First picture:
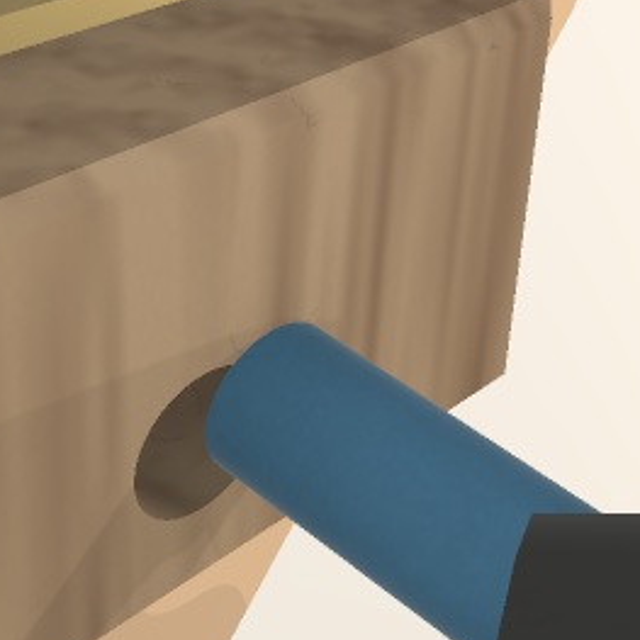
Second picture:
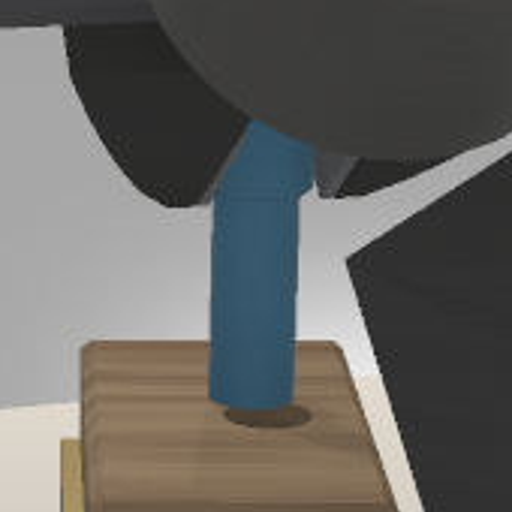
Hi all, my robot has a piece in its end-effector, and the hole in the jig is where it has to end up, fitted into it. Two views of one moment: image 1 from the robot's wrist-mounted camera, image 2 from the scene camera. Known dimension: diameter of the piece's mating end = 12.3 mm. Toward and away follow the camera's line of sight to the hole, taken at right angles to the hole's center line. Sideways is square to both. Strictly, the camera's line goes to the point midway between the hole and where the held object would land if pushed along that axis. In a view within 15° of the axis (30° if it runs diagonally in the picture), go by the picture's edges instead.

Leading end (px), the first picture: (270, 396)
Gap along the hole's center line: 1.2 mm
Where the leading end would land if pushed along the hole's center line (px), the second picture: (250, 403)
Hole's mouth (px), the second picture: (267, 415)
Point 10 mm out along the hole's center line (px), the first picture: (298, 509)
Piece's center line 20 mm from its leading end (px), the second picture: (254, 262)
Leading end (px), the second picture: (250, 395)
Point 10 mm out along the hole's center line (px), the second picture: (269, 347)
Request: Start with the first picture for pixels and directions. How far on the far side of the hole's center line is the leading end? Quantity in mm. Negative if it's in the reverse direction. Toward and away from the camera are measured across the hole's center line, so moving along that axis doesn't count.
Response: +1.9
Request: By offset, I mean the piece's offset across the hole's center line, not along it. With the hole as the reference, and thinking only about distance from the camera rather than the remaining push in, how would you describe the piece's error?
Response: Further from the camera than the target
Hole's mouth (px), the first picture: (203, 442)
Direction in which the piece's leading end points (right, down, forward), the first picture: [-0.78, -0.37, 0.51]
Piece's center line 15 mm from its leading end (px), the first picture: (414, 497)
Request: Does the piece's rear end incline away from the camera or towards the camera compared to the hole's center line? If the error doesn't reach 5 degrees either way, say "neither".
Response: neither
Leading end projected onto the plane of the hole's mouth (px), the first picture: (259, 389)
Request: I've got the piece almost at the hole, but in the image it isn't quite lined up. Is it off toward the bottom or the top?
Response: top
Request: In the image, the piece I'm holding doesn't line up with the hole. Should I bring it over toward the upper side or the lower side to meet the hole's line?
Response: lower
